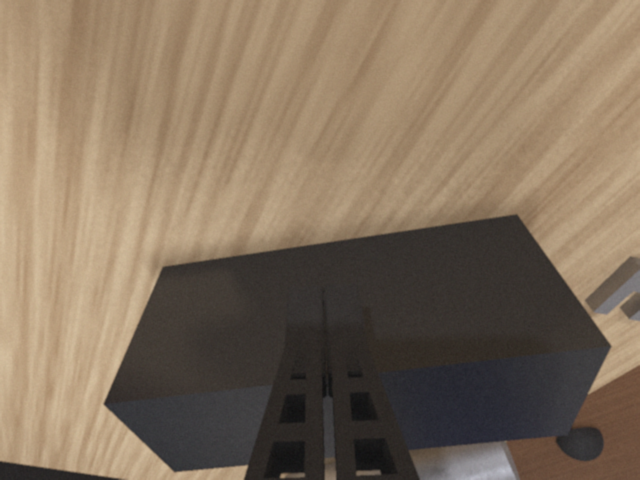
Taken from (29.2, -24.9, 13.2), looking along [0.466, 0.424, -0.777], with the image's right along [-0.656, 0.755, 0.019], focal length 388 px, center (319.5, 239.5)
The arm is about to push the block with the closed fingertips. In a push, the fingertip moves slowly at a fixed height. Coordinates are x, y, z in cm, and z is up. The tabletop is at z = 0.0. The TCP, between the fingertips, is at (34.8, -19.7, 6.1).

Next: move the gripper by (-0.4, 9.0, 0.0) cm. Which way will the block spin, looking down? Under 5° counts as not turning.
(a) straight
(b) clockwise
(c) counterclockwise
b

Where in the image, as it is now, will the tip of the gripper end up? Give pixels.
(518, 401)

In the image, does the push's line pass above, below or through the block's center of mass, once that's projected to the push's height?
Above it
